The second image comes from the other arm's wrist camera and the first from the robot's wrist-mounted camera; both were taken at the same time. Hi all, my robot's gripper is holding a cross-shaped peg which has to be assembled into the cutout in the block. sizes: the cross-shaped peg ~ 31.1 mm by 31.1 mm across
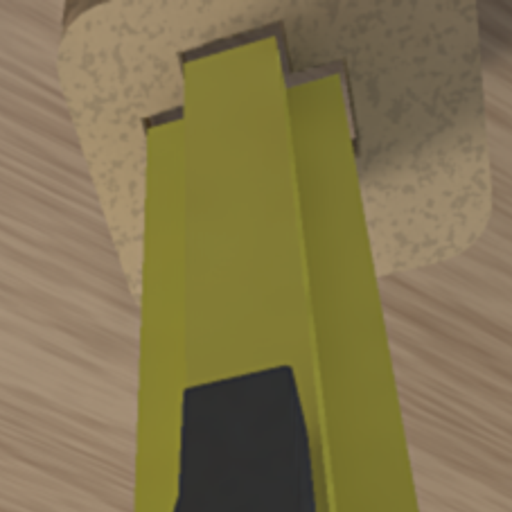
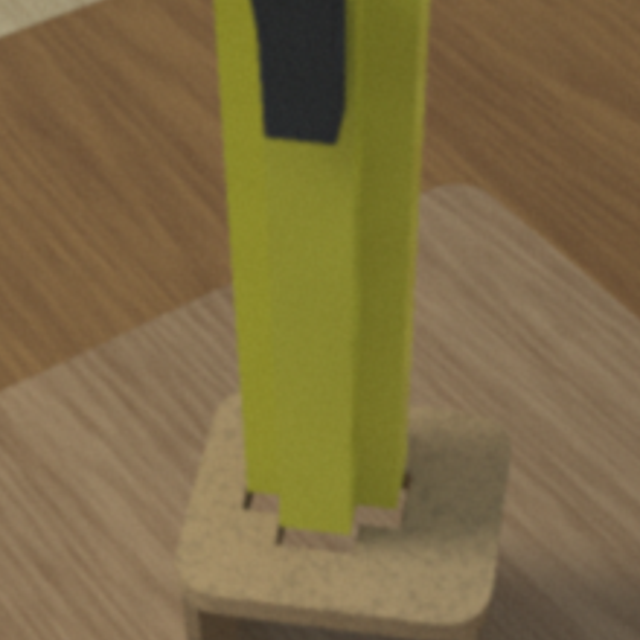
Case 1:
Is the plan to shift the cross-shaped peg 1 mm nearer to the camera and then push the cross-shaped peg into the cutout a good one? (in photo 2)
Yes. It's already straight, so go ahead.
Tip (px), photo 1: (251,143)
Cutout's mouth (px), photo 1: (252,136)
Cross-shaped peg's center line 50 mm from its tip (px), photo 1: (264,321)
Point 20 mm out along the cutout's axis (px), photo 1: (257,199)
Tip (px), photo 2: (327,475)
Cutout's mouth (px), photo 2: (327,489)
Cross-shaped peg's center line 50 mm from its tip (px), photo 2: (326,278)
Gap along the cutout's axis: 3 mm
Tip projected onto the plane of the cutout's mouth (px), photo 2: (327,486)
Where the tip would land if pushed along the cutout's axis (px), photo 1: (250,133)
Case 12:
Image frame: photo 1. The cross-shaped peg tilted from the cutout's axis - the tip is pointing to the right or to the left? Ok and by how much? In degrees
0°
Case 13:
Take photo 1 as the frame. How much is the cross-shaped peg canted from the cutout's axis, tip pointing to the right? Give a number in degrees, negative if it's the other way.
0
